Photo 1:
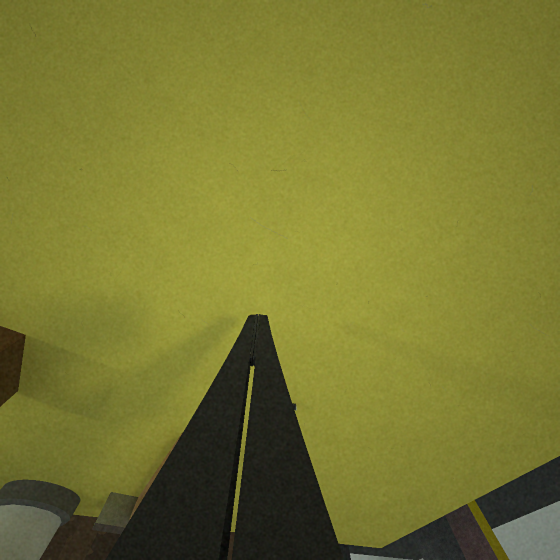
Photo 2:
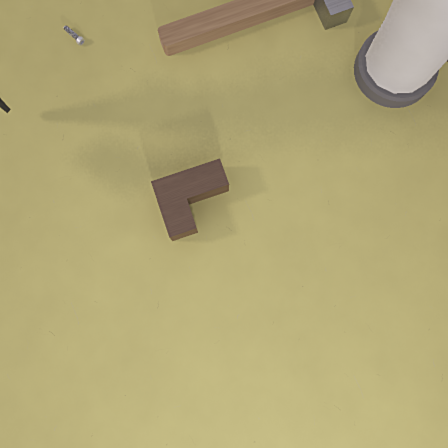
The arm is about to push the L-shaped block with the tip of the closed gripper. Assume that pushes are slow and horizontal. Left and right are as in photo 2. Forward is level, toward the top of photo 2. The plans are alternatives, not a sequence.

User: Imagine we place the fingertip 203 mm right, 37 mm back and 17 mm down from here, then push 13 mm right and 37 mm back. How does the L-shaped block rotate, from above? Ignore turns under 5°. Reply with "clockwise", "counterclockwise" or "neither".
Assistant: clockwise

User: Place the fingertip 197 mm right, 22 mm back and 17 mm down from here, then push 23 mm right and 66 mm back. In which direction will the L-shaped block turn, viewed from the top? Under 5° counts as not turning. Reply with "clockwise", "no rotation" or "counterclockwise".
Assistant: clockwise

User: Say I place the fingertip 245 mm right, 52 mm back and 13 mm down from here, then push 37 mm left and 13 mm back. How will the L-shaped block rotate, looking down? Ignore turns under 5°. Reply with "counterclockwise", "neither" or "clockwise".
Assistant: counterclockwise

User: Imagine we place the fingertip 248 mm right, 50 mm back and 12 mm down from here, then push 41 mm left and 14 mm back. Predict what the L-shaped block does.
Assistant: It slides, and turns counterclockwise by about 15° (seen from above).

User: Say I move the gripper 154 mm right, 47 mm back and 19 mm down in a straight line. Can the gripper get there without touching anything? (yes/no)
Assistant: yes

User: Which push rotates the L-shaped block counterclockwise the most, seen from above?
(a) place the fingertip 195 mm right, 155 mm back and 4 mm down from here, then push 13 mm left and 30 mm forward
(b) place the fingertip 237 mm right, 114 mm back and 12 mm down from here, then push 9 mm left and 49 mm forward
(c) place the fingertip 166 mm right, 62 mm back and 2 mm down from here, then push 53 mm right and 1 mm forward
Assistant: (b)

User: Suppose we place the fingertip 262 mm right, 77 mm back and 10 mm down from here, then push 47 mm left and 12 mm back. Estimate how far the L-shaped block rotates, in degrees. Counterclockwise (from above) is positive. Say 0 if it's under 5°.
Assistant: 0

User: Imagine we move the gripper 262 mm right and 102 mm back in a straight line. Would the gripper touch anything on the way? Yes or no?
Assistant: Yes
